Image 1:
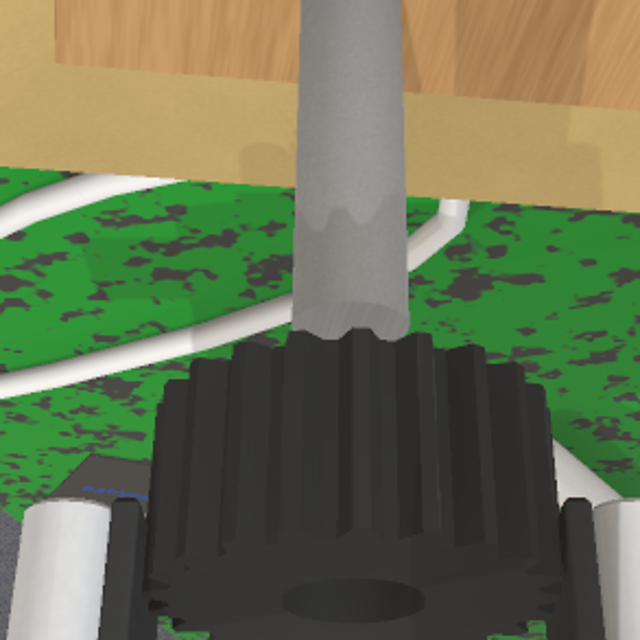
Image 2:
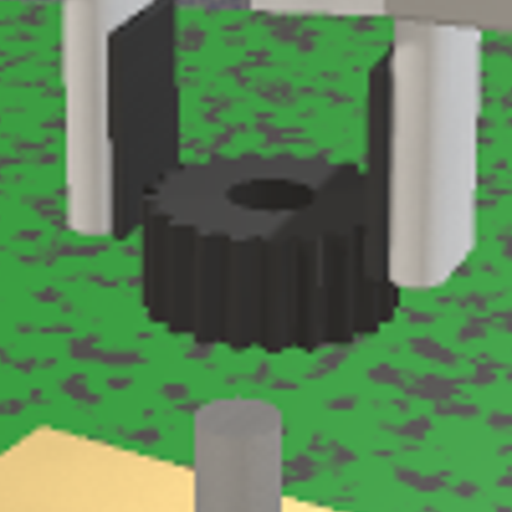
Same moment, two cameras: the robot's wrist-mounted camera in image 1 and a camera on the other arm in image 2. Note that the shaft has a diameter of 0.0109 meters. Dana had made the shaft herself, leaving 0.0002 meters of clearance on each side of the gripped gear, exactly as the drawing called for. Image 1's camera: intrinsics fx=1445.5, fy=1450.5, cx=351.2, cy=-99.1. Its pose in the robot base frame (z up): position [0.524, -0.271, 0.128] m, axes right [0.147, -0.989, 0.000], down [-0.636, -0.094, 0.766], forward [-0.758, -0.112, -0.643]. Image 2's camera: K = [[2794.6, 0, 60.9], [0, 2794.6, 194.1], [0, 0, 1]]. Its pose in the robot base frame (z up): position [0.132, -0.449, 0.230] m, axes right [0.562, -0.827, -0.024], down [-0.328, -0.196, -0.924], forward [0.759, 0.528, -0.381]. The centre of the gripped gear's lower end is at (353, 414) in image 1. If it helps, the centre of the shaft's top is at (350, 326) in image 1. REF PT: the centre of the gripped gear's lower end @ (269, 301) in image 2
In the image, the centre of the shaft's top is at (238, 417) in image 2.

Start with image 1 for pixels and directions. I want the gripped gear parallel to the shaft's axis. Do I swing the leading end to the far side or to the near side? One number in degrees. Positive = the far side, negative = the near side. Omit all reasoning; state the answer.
-2

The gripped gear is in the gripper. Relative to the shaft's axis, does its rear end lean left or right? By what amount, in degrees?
0°

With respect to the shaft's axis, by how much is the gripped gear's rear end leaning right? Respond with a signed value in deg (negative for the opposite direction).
0
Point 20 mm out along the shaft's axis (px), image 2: (238, 269)
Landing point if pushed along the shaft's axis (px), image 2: (269, 386)

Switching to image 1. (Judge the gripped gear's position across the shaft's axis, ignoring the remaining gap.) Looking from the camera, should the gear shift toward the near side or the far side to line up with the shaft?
Far side

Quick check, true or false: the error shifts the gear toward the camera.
True
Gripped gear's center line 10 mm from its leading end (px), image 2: (271, 227)
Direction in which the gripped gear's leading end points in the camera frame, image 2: [0.01, 0.93, 0.36]
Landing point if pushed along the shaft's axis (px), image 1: (353, 279)

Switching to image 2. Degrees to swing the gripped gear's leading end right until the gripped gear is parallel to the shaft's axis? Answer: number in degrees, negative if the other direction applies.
+1

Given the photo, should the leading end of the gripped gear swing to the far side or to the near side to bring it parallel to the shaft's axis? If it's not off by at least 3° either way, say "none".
none
